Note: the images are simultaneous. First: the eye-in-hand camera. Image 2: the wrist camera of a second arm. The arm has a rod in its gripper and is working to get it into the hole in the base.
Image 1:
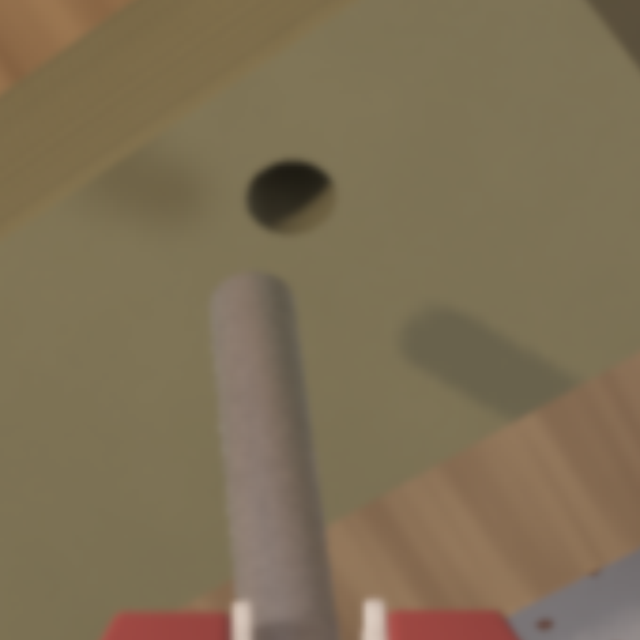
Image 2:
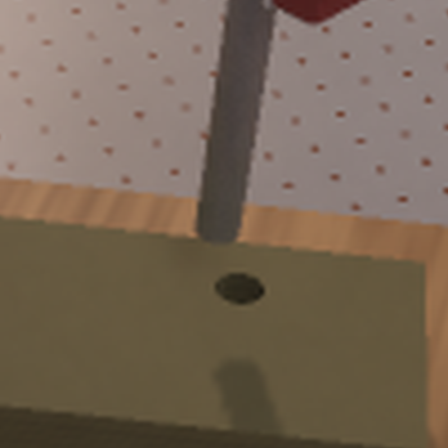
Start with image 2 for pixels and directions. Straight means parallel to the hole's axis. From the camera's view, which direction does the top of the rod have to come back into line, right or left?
Left

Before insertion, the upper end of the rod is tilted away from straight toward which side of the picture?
Right

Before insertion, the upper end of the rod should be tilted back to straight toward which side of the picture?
Left

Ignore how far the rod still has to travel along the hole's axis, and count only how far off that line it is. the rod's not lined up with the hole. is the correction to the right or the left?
to the right

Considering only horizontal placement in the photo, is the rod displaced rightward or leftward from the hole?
It's displaced leftward.

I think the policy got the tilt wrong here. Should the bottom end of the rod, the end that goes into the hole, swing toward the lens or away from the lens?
toward

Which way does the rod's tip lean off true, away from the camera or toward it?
Away

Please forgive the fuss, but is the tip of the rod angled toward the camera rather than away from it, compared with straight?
No
